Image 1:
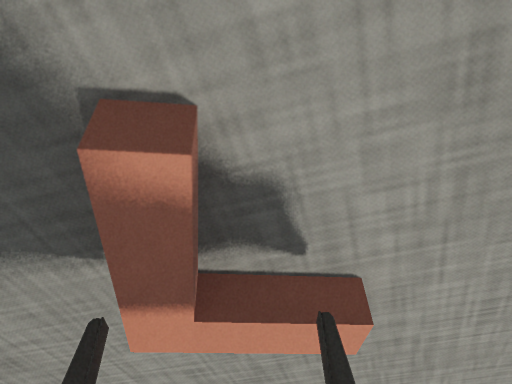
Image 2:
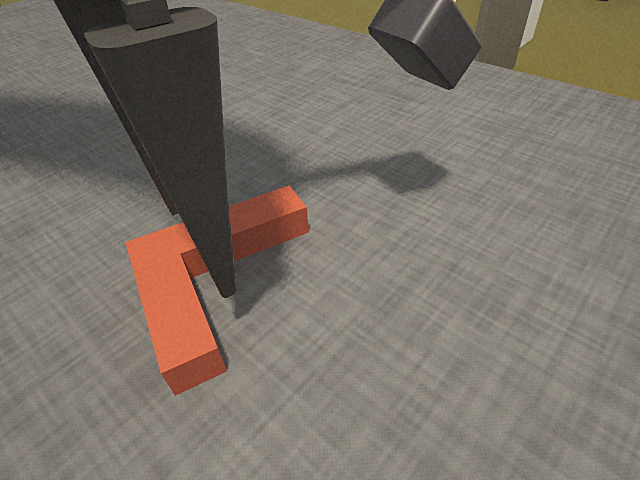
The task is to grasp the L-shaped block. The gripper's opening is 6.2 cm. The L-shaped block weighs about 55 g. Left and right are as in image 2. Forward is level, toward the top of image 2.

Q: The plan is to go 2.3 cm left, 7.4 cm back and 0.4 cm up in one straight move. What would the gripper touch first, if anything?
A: Nothing
